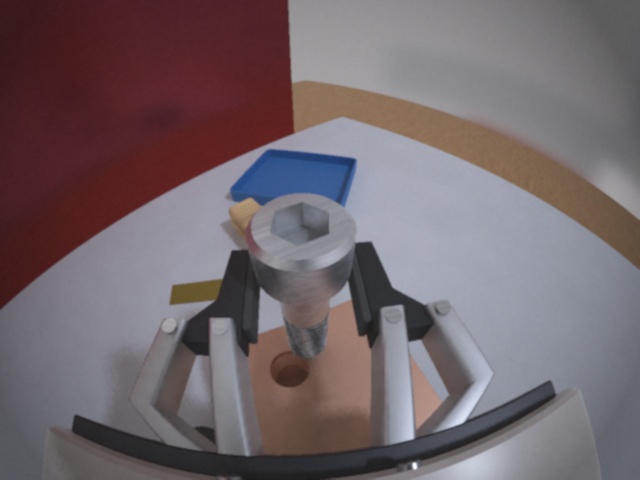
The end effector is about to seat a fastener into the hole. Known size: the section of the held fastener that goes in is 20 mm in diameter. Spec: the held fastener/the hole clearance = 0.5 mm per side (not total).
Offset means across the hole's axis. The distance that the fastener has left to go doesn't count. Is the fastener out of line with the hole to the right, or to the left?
right
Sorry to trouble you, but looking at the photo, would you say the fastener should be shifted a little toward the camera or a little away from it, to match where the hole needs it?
toward
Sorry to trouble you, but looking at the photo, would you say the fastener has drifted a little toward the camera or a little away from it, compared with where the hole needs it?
away
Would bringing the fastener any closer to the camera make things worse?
No
